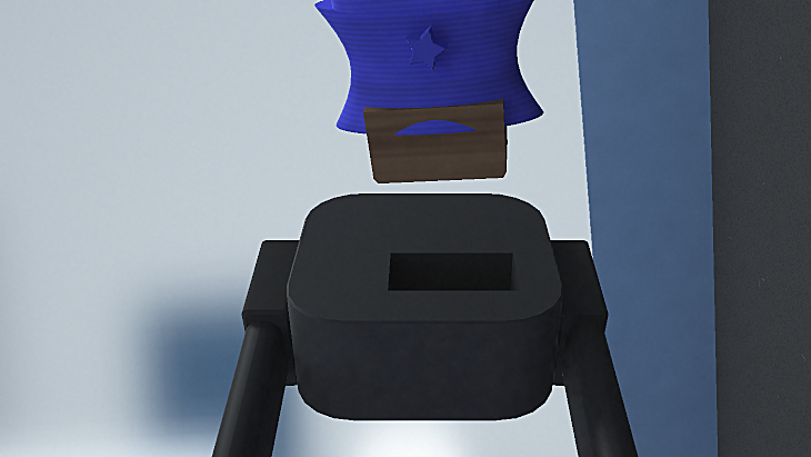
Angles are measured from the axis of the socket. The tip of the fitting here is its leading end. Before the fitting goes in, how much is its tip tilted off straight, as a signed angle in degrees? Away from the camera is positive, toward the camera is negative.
+2°
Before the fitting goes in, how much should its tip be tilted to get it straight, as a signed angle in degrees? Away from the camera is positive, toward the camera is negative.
-2°
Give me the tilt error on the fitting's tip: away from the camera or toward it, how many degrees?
Away from the camera, 2°
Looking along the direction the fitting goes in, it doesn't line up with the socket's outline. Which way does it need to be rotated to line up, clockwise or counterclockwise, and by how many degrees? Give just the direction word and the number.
counterclockwise 6
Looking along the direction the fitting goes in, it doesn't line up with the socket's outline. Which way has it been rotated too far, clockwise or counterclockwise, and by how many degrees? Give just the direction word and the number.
clockwise 6
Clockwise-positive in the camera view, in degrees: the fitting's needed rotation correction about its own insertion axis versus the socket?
-6°
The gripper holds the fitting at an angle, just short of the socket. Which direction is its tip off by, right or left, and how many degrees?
Right, 6 degrees
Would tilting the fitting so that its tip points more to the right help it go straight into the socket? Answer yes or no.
no
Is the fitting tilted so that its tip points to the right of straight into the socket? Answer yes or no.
yes
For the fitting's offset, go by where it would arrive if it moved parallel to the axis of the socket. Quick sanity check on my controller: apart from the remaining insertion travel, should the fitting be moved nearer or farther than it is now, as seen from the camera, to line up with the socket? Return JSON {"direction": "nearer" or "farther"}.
{"direction": "nearer"}
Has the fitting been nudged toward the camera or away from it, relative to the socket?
Away from it
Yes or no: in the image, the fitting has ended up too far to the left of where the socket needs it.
Yes
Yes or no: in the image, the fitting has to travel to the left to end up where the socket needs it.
No
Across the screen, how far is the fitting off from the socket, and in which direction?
1.6 mm to the left
